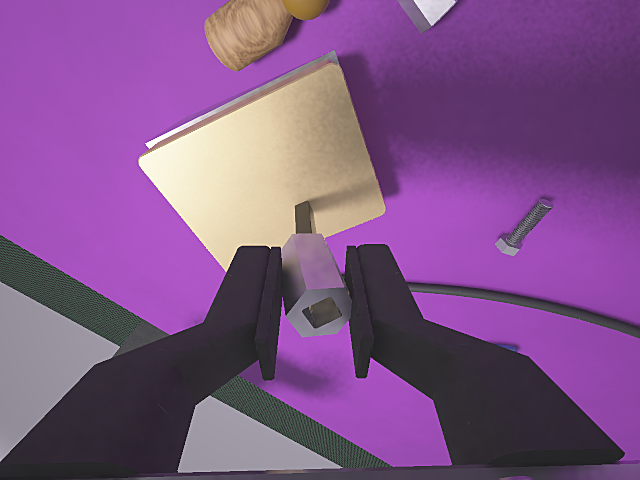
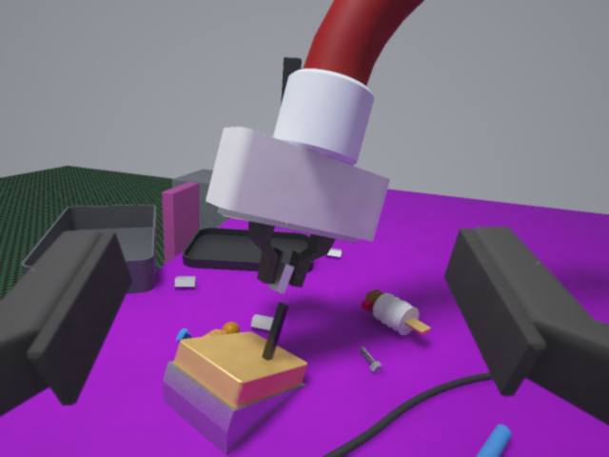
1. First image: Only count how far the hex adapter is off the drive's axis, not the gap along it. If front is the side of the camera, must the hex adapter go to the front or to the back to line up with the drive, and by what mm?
To the back, 12.7 mm.
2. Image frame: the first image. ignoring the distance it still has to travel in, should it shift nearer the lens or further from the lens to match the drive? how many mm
further from the lens, 12.7 mm
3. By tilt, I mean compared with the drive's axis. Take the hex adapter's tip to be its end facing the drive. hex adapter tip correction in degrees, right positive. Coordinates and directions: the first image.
7
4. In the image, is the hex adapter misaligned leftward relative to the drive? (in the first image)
Yes
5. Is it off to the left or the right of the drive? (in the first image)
left
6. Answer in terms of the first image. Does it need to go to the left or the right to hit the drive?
right
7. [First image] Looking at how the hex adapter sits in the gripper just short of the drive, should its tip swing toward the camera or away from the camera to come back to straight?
Its tip should swing 3° toward the camera.
